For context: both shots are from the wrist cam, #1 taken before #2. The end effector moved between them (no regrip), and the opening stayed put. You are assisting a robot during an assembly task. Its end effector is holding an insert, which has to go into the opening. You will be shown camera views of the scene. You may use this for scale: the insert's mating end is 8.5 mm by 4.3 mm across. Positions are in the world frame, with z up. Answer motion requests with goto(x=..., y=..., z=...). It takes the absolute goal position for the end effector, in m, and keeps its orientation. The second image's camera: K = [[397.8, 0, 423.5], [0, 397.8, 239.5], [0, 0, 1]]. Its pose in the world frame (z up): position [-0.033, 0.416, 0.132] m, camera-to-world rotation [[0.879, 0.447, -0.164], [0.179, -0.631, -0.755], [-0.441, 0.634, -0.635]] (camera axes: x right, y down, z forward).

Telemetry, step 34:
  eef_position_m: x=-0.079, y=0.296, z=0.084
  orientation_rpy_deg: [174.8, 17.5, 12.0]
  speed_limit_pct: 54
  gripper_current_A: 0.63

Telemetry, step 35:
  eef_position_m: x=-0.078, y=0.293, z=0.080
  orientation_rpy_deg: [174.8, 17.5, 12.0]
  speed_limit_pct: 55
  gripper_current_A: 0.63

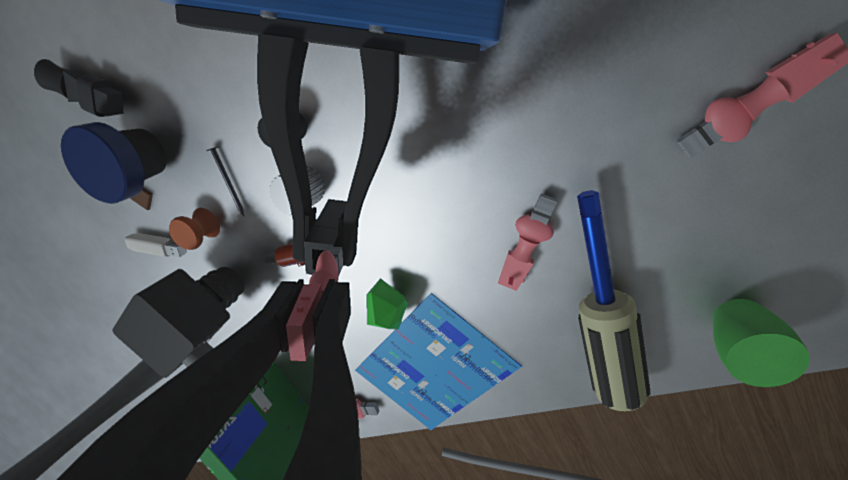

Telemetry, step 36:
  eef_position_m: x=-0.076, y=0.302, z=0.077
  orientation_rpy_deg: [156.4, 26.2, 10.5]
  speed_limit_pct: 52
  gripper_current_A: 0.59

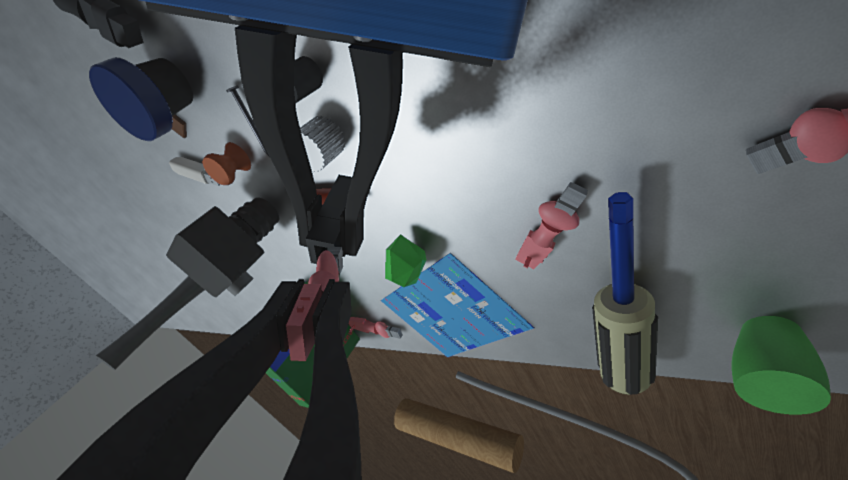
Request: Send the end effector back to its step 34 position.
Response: goto(x=-0.079, y=0.296, z=0.084)
